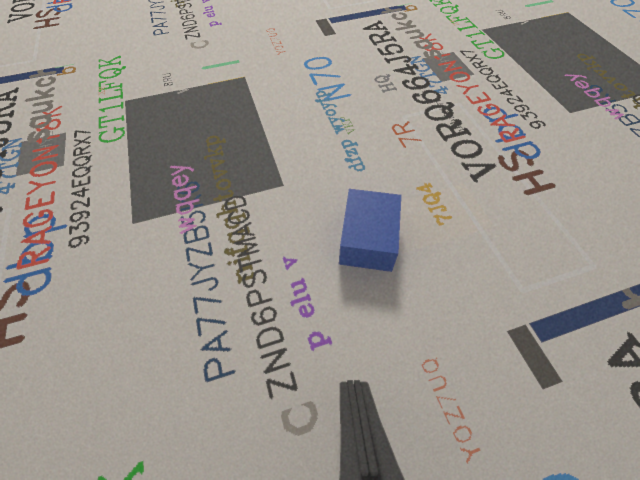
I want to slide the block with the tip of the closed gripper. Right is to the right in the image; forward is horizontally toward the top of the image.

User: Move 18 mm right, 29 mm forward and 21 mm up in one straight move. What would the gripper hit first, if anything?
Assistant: Nothing

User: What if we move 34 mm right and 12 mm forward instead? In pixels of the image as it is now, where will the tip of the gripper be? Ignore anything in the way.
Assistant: (453, 351)
